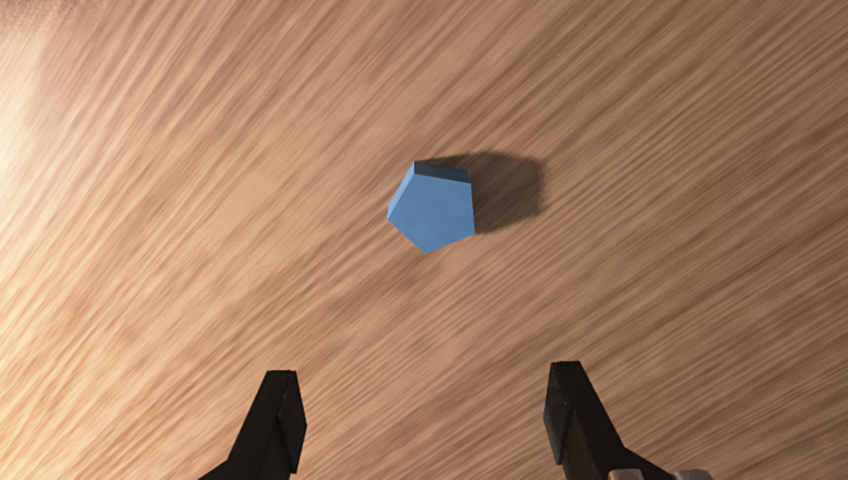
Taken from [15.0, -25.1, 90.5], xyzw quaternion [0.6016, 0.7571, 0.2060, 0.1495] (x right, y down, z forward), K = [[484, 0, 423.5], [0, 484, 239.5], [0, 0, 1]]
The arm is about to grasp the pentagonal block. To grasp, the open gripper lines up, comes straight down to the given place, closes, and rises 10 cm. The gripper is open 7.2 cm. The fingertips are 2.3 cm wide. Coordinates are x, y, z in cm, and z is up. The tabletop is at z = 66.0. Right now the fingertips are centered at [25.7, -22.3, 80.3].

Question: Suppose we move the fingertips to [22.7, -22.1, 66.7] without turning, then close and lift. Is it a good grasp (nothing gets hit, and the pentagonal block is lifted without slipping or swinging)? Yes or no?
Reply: No

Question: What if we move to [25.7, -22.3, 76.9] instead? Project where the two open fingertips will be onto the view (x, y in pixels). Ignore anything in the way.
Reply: [321, 324] and [523, 318]

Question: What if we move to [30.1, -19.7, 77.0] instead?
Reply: [372, 420] and [550, 415]
